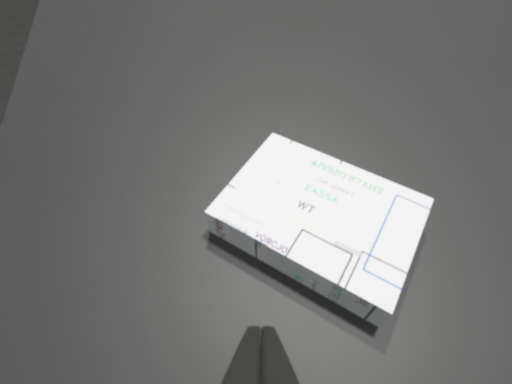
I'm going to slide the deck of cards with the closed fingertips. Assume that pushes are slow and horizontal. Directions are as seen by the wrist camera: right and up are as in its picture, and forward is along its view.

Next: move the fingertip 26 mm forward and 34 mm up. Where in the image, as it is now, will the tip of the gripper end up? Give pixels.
[259, 229]

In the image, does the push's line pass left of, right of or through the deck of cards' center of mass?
Left of it

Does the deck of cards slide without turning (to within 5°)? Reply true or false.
false
